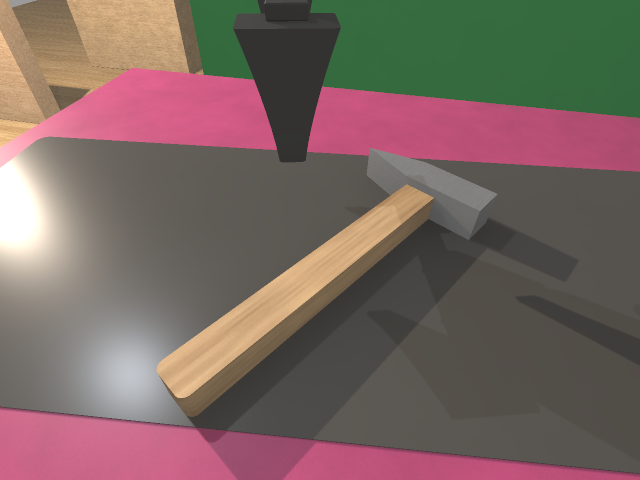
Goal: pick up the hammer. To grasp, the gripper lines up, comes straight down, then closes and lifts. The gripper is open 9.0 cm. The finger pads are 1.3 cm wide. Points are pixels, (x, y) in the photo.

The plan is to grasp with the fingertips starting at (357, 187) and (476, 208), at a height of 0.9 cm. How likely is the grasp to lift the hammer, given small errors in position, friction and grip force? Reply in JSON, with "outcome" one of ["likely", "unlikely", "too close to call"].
{"outcome": "unlikely"}
